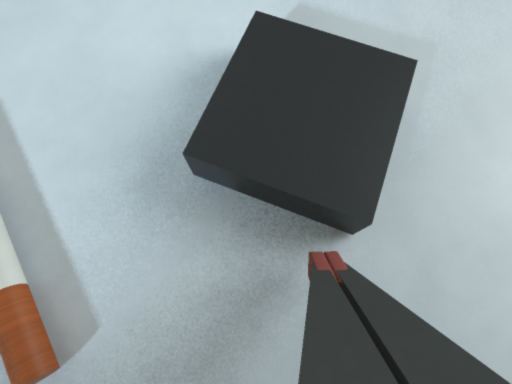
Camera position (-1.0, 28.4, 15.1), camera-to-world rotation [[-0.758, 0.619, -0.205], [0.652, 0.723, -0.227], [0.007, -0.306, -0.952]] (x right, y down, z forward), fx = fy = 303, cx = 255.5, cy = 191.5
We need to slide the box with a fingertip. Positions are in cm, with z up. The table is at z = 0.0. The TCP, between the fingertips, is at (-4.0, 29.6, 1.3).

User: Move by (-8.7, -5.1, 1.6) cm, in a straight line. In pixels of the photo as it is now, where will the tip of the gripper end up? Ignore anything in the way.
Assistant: (382, 61)

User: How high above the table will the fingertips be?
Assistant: 3.0 cm

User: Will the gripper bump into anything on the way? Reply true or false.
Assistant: true

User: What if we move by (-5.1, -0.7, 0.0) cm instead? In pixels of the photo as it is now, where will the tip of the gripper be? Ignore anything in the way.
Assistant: (386, 182)
